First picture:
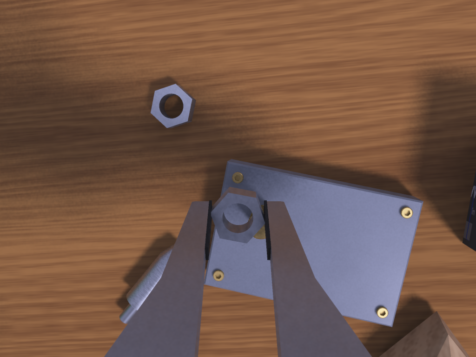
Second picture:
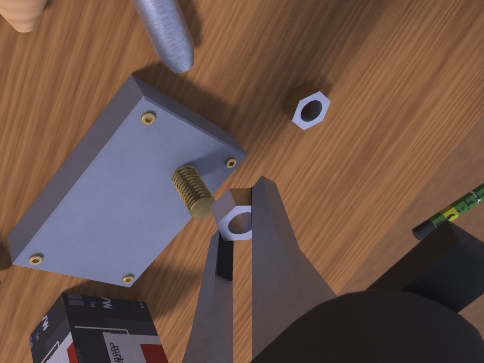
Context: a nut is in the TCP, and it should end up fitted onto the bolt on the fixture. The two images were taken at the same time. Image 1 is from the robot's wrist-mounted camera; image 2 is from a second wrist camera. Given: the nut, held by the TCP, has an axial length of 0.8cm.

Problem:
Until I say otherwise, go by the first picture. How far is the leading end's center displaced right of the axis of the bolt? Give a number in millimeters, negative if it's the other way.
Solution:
-8

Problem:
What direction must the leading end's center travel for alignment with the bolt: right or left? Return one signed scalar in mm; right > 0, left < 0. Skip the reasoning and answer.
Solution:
8
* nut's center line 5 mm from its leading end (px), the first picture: (238, 215)
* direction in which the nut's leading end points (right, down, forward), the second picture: [-0.31, -0.65, 0.69]
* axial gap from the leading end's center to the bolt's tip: 6 mm

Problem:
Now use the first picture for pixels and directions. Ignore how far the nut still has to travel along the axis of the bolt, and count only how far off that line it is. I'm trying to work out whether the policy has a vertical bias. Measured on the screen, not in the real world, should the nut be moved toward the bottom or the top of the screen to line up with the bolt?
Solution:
Bottom

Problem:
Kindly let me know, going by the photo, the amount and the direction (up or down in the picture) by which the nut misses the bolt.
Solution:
Up, 6 mm
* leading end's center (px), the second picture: (235, 205)
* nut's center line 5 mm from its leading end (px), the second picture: (239, 215)
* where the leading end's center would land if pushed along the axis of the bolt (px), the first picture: (239, 208)

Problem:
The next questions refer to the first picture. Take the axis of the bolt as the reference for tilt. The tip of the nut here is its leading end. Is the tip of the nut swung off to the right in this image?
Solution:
No.
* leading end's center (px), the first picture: (238, 211)
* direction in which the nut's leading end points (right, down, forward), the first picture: [0.03, -0.21, 0.98]
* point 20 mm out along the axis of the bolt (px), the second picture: (227, 250)
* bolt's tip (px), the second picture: (203, 208)
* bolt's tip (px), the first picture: (260, 226)

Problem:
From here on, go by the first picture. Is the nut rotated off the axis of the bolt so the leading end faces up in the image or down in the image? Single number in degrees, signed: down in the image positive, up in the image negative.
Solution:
-6
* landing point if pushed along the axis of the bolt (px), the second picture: (228, 195)
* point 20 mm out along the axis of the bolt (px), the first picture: (257, 239)
